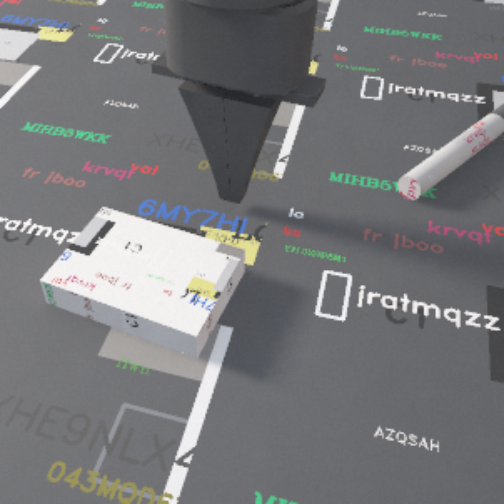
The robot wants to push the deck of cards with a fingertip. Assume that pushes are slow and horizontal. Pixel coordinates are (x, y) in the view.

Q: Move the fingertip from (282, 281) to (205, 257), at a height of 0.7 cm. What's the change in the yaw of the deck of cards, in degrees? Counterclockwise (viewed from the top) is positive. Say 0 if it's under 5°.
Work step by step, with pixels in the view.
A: In the view, it goes mostly left.
The center of mass is at (146, 276).
The push's line passes above the center of mass.
Pushing left, above the center of mass, turns it counterclockwise.
Answer: 15
